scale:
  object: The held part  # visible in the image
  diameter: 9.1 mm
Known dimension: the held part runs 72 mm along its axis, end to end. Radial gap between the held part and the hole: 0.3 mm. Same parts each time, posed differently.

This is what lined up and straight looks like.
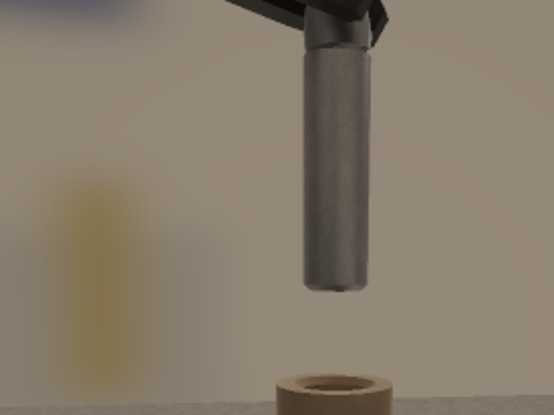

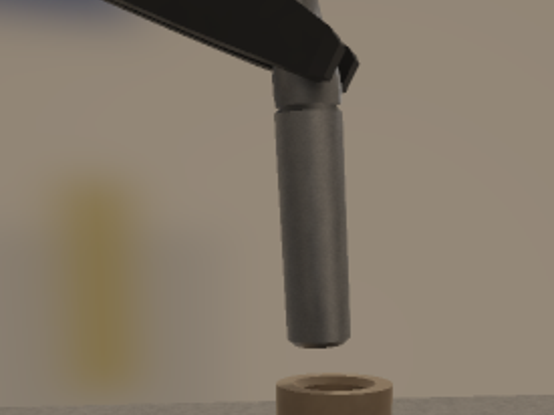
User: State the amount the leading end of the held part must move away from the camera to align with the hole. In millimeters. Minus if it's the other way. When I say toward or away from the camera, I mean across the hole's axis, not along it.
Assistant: -0.6
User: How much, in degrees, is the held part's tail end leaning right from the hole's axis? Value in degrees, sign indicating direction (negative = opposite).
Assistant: -3

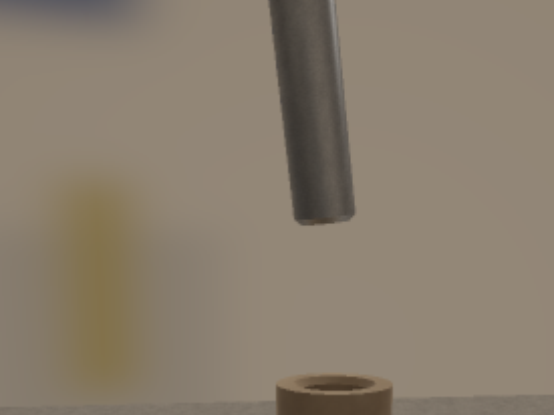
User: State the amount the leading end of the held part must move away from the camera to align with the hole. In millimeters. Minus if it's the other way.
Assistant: -5.7
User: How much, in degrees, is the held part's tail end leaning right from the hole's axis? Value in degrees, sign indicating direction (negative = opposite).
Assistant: -6

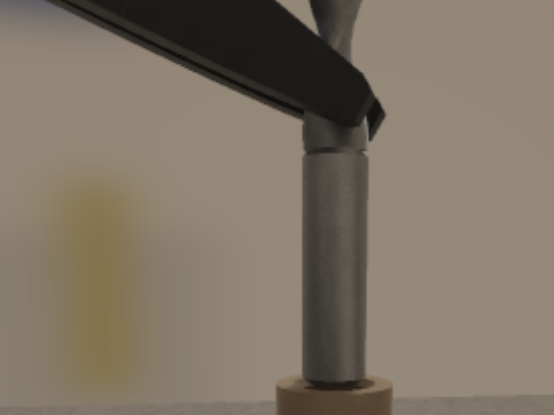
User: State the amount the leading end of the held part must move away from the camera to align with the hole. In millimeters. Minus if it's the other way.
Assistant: 0.1
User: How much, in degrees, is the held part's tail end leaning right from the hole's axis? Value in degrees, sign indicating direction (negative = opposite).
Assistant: 0

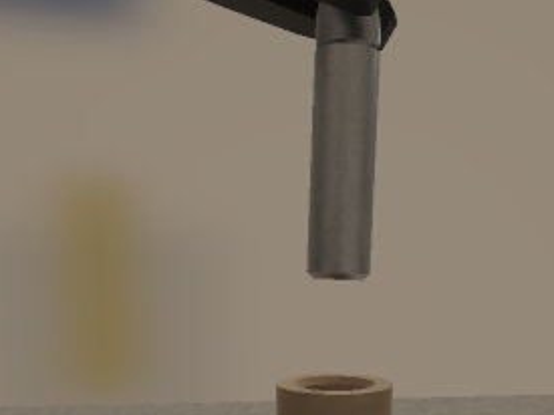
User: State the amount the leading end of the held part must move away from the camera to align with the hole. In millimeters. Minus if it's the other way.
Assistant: -2.2
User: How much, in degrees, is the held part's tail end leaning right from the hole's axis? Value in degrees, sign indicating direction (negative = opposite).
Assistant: 2

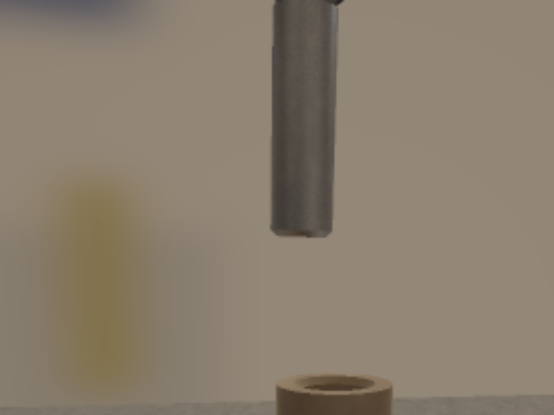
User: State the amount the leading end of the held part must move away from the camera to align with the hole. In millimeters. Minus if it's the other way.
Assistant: -5.5
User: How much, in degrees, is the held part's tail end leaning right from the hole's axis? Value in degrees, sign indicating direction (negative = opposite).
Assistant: 1

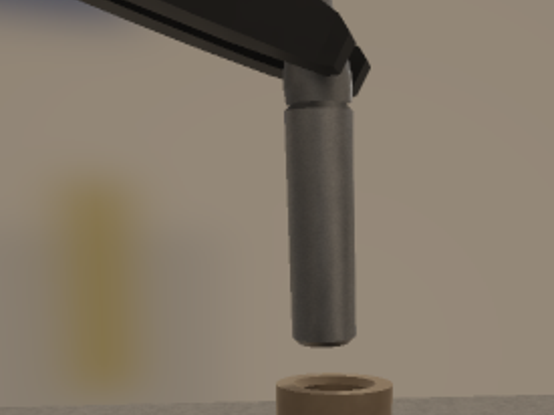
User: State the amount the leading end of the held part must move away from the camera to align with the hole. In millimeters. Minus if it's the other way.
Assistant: -0.2
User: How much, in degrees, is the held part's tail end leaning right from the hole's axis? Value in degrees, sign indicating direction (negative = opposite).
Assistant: -2

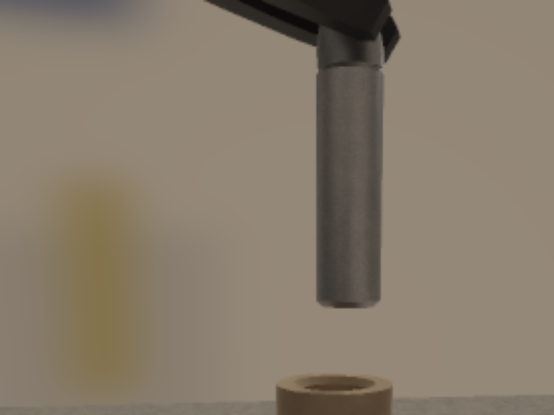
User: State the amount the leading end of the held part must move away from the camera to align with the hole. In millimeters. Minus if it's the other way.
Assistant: 0.1
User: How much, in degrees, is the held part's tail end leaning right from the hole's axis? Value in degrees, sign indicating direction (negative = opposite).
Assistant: 0
